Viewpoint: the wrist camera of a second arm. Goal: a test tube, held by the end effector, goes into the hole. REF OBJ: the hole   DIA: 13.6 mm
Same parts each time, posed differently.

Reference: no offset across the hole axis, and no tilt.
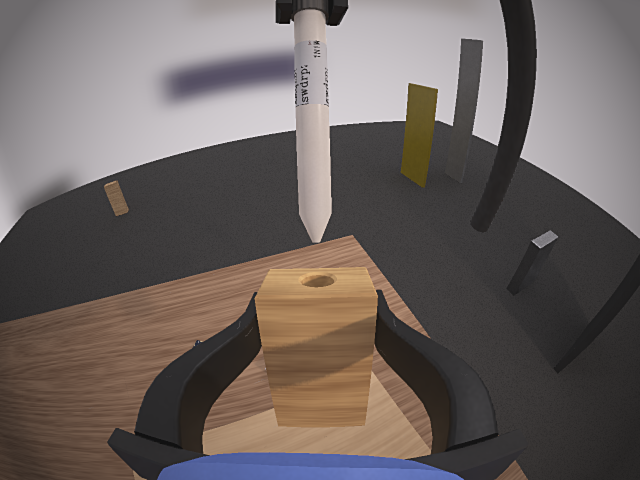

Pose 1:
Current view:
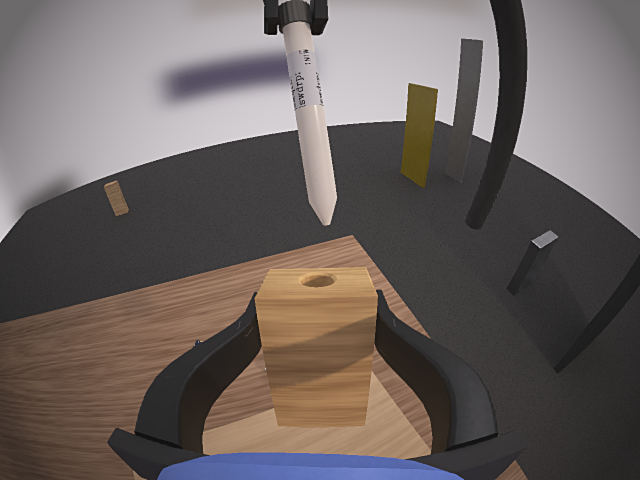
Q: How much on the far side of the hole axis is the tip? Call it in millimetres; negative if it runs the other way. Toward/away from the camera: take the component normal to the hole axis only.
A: 15.6
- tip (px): (326, 224)
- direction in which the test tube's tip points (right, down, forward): [0.15, 0.95, 0.27]

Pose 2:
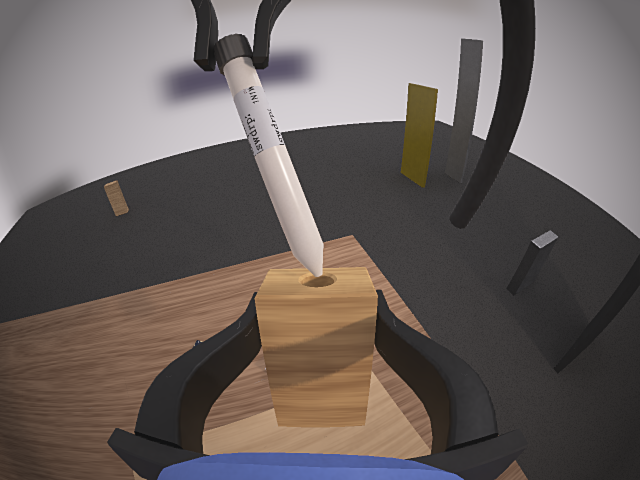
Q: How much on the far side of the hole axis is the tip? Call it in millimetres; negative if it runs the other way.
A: -3.2
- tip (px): (318, 275)
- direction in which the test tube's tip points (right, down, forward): [0.36, 0.92, 0.17]

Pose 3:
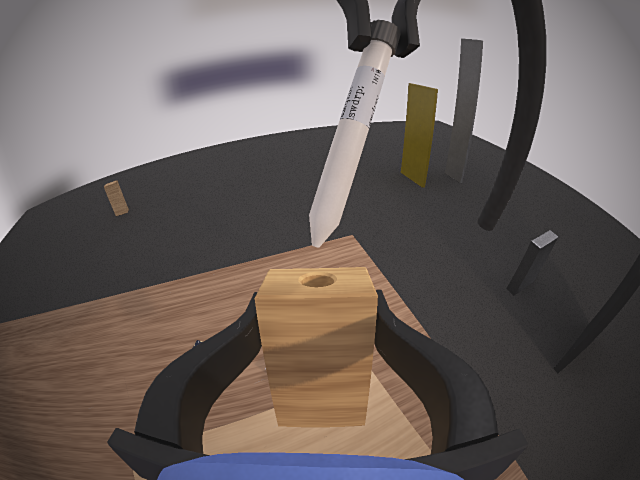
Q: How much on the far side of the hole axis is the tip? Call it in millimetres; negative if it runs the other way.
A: 1.8
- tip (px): (315, 246)
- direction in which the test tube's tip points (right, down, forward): [-0.30, 0.95, 0.12]

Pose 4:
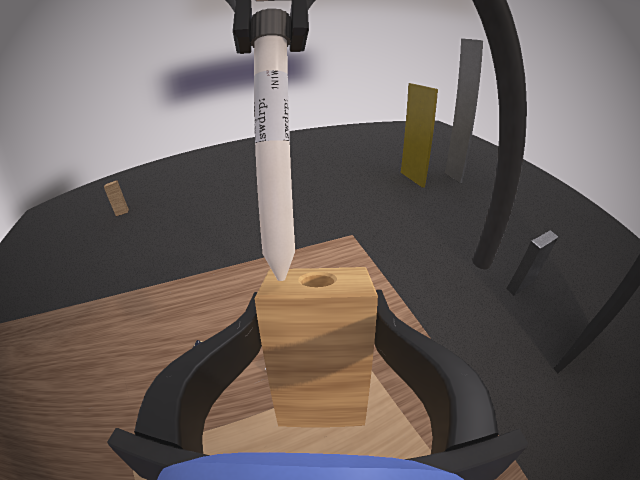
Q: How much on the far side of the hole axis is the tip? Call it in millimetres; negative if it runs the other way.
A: -4.5
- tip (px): (281, 279)
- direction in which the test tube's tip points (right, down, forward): [0.04, 0.97, 0.24]
